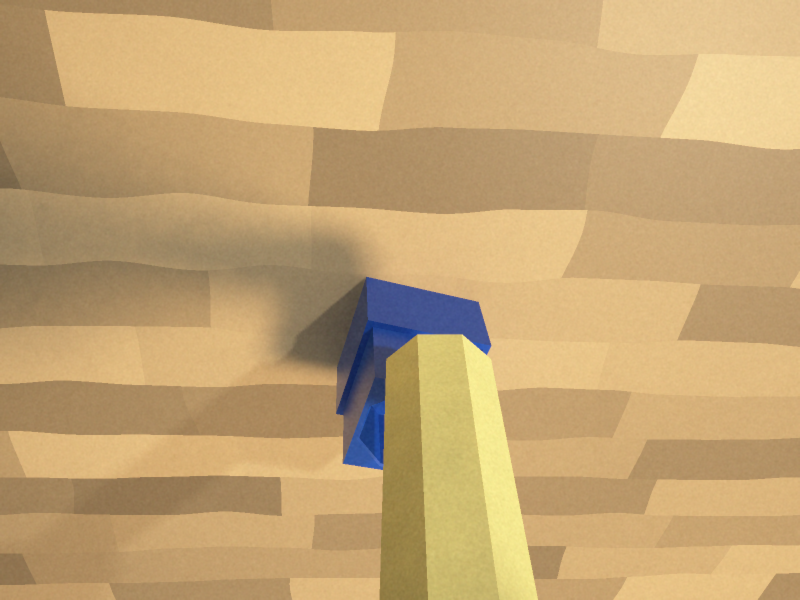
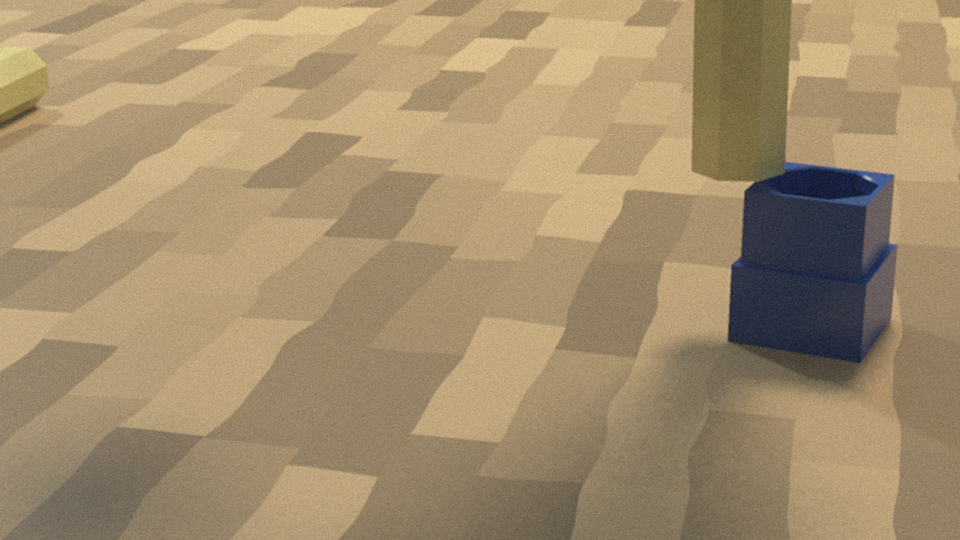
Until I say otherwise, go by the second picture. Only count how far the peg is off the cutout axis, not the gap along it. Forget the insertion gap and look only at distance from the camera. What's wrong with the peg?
Too far from the camera.
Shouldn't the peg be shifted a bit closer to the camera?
Yes
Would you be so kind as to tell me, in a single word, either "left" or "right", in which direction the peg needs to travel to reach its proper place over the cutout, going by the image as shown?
right
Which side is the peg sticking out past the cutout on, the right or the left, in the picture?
left
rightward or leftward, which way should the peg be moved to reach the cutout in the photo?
rightward
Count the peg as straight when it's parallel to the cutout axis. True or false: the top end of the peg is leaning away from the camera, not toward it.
False
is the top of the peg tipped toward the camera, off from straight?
yes
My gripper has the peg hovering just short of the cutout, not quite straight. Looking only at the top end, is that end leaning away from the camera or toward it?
Toward the camera.
